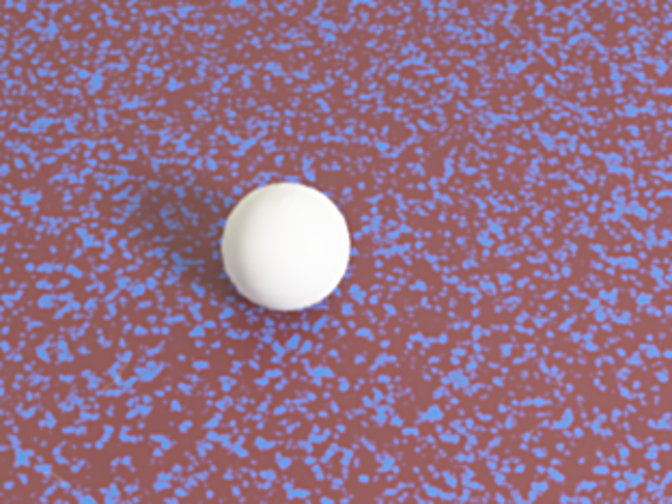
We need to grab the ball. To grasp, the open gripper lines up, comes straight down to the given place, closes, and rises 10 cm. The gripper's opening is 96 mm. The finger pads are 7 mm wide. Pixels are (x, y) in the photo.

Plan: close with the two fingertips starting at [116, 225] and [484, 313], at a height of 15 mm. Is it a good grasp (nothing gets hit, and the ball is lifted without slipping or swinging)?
Yes.
